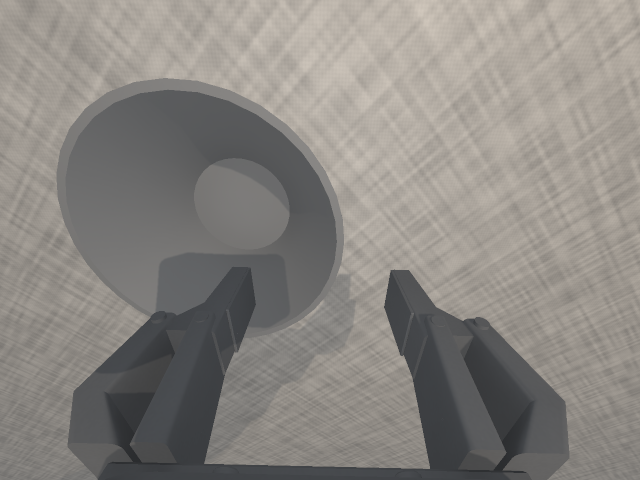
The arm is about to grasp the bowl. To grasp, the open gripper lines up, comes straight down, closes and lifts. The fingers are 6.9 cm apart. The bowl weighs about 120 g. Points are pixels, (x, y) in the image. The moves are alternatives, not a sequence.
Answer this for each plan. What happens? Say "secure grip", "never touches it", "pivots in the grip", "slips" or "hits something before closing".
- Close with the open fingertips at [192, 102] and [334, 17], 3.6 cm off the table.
hits something before closing
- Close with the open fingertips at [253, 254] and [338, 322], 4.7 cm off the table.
pivots in the grip
